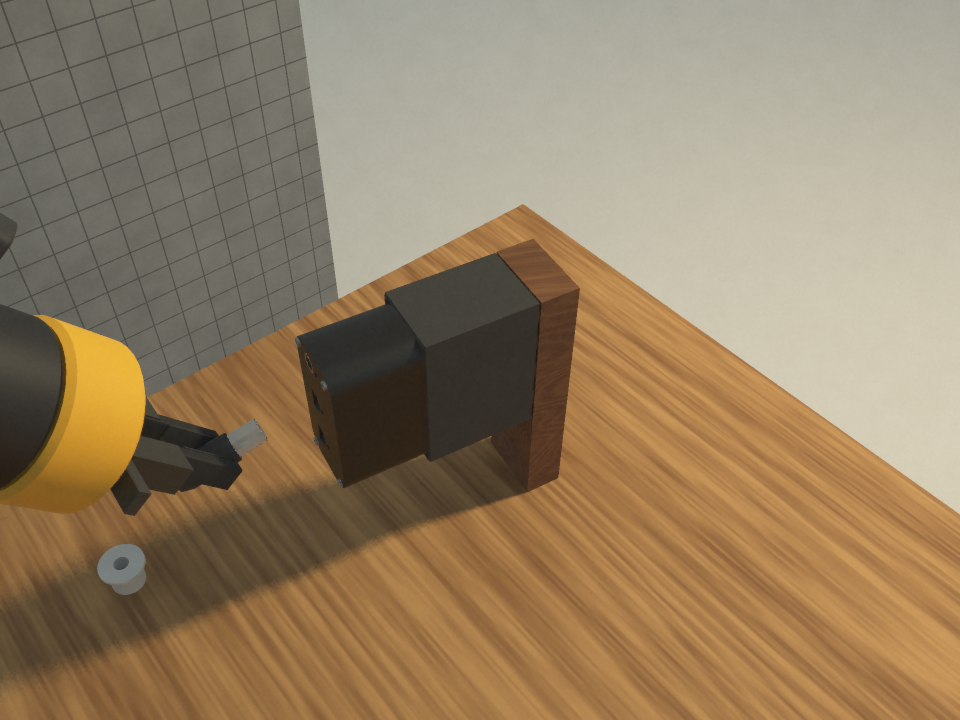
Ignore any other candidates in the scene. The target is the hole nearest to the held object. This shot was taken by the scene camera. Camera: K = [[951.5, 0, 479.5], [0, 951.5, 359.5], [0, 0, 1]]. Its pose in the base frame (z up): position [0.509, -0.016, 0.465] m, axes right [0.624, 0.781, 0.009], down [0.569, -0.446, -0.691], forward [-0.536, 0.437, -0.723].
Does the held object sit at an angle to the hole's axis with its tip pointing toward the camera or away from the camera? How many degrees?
Toward, 12°

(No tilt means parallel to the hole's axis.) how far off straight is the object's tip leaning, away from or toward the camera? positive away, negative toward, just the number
-12°
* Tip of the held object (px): [261, 429]

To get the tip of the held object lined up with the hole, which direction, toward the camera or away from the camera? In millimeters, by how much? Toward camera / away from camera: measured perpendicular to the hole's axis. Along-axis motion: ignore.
Can't tell exactly from this view: probably between 7 mm toward and 5 mm away. I'd look again from closer, or from another side.
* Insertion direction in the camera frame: [0.87, -0.35, 0.34]

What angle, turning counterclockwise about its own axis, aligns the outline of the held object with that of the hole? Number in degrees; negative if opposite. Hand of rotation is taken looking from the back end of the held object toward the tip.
0

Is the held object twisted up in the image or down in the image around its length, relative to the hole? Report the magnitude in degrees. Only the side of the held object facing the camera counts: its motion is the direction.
0°

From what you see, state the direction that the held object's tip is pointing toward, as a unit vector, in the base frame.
[0.16, 0.95, 0.27]
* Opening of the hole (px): [315, 400]

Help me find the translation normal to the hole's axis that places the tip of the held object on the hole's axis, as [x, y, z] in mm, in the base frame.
[-0.1, 0.0, 5.0]

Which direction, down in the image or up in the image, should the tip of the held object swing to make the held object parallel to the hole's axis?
Down

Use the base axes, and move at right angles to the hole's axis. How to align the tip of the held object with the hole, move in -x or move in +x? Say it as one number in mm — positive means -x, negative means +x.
0
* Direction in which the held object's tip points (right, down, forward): [0.84, -0.52, 0.13]
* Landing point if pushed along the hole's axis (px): [316, 407]
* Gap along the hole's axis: 29 mm

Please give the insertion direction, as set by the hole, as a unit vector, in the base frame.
[0.16, 0.99, 0.00]
